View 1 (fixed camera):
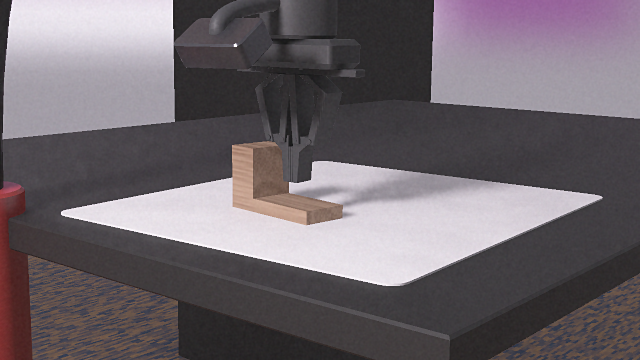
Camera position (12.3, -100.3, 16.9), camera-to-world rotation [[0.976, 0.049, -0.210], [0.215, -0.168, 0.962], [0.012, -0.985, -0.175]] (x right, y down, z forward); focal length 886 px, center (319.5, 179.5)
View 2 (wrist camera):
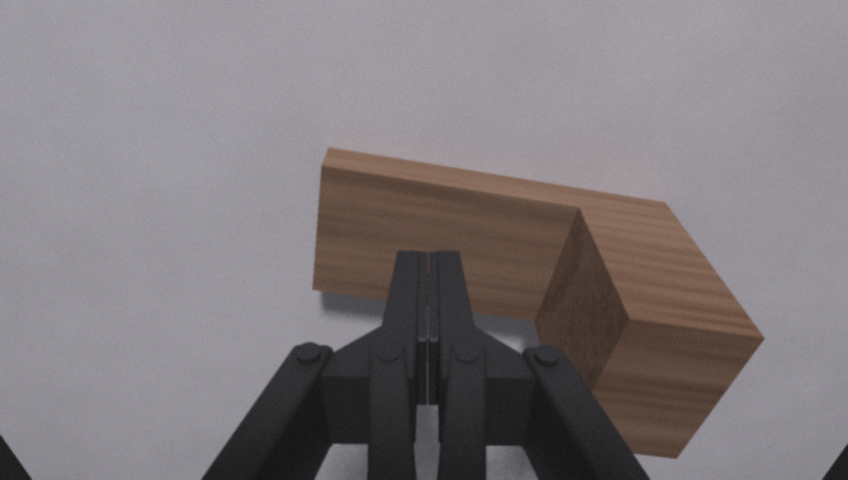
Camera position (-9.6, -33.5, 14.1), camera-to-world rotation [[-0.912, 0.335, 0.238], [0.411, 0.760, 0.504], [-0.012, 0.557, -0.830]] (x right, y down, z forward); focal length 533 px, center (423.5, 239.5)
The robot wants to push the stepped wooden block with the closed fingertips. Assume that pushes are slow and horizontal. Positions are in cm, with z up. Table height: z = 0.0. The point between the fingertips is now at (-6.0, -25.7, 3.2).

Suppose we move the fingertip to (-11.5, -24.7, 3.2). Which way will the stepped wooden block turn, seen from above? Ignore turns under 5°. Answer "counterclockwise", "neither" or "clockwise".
clockwise

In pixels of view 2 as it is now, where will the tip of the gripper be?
(651, 240)

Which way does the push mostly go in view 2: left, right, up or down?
right

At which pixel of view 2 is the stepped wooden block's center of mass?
(555, 286)

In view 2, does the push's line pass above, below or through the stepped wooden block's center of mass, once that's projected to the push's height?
Above it

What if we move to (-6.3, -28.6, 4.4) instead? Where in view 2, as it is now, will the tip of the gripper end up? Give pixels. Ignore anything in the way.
(383, 215)

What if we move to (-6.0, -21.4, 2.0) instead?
(483, 356)

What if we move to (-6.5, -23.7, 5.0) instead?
(478, 377)
